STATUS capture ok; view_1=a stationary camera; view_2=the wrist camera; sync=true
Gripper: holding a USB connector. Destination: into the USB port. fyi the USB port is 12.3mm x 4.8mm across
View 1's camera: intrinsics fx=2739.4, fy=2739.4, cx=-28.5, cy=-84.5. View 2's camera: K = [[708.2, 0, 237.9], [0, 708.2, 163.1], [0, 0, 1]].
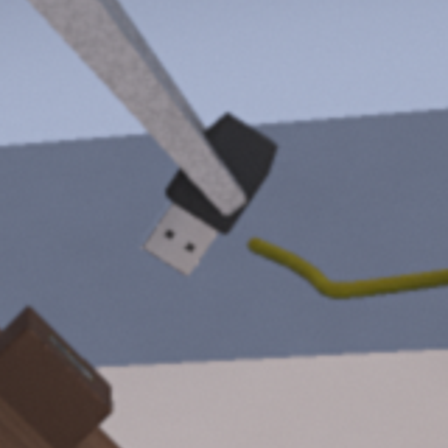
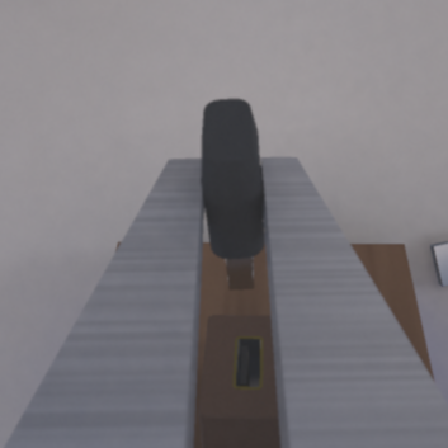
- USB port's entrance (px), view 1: [70, 357]
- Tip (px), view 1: [163, 260]
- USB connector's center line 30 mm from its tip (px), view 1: [242, 144]
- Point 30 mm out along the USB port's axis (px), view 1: [170, 261]
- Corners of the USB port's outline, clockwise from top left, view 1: [50, 334], [90, 373], [91, 380], [50, 340]
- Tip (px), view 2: [240, 262]
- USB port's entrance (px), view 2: [248, 361]
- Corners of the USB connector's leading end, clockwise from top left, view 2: [228, 236], [252, 234], [254, 289], [229, 291]
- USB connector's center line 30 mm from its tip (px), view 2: [229, 147]
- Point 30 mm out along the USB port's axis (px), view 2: [245, 254]
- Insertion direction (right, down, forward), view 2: [0.03, 0.81, 0.58]
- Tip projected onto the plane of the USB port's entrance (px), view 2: [244, 366]
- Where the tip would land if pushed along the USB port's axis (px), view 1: [67, 352]
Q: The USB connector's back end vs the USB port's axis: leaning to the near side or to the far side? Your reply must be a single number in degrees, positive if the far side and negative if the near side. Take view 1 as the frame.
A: -1
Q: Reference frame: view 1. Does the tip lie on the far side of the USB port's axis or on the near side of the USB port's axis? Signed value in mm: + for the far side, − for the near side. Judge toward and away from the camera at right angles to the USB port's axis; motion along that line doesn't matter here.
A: +1
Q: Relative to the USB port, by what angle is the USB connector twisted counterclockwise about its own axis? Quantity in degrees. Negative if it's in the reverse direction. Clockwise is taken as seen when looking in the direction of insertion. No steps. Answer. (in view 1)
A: +3
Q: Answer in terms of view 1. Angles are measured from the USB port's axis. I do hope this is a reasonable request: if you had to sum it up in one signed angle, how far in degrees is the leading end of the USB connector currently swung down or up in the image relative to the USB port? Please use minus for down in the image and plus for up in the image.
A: -12°
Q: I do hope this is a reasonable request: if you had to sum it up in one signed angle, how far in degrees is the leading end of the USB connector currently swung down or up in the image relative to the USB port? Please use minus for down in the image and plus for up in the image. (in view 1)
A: -12°
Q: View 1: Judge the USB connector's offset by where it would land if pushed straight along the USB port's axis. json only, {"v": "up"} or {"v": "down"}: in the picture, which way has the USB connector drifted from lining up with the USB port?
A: {"v": "up"}
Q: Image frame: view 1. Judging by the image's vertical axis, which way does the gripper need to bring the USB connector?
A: Down
